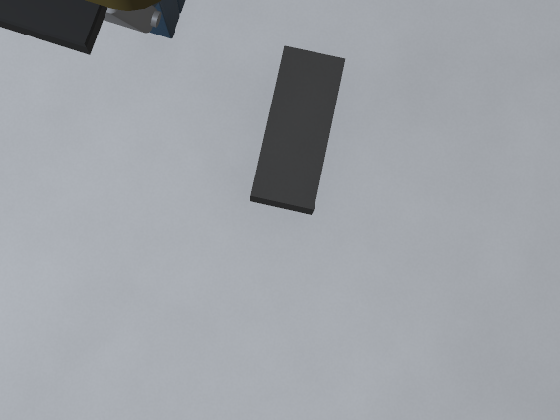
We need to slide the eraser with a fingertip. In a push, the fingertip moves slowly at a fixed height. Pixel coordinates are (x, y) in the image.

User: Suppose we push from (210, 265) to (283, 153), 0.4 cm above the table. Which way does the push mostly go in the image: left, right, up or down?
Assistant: up

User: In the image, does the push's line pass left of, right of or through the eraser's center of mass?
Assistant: Through it

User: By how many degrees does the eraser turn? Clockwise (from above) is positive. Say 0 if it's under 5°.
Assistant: 0
